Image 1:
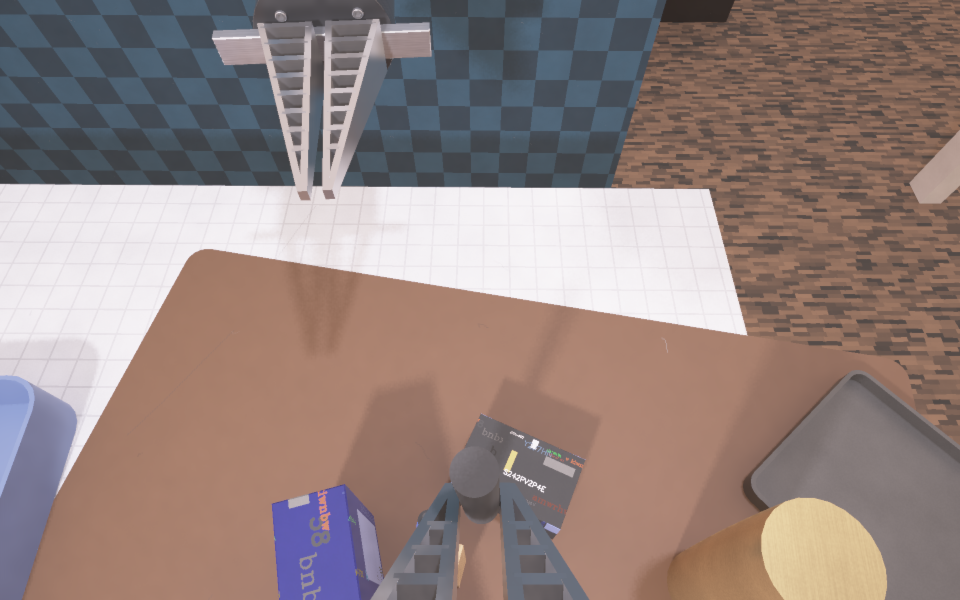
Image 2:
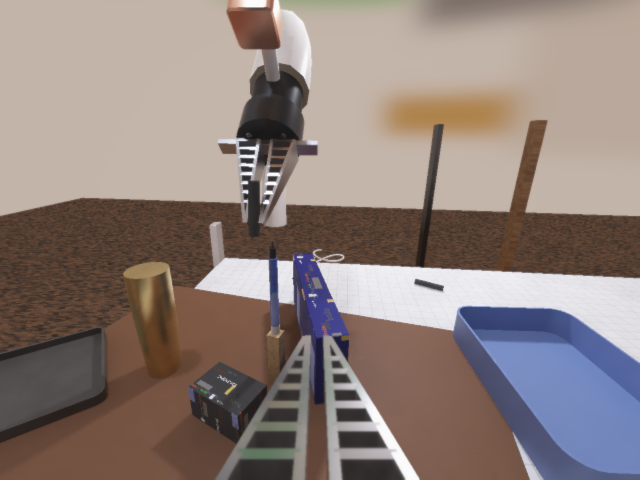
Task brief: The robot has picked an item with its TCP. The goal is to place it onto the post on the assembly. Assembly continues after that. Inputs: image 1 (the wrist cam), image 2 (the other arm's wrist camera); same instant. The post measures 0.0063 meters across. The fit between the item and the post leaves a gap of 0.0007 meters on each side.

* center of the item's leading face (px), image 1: [481, 504]
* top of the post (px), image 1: [425, 516]
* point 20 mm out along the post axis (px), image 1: [419, 501]
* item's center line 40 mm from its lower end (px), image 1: [475, 478]
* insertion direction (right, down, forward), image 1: [0.00, 0.51, 0.86]
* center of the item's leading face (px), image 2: [254, 235]
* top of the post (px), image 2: [272, 241]
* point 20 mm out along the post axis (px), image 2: [271, 219]
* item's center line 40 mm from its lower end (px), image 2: [253, 189]
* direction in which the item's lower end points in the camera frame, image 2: [-0.05, 0.96, 0.27]
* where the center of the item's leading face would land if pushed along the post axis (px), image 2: [254, 241]
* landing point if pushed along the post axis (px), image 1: [481, 508]

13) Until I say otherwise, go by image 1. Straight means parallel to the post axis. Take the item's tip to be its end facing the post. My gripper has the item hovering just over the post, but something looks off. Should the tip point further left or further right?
Further left.

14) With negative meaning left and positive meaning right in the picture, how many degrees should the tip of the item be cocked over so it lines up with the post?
-2°

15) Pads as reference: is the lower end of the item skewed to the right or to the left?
right

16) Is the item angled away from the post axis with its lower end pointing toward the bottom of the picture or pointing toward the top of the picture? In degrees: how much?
up, 3°

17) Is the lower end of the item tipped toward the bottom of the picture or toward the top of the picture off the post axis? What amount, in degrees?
up, 3°

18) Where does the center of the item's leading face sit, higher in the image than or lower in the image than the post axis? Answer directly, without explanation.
higher

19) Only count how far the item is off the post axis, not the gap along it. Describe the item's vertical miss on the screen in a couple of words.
Too far up

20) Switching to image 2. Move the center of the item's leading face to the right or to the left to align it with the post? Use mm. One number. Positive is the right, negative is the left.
15.2

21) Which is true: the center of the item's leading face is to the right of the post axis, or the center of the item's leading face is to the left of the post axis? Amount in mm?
left, 15.2 mm

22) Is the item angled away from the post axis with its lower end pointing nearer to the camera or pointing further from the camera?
nearer
